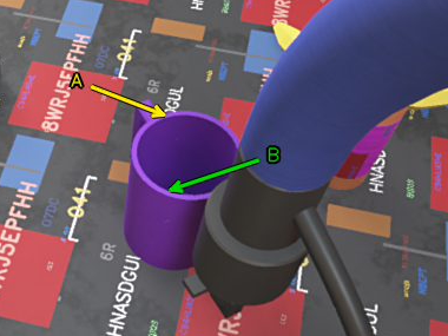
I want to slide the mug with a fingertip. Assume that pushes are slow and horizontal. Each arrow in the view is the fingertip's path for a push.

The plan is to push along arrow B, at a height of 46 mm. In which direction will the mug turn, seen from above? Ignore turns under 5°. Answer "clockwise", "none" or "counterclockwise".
none
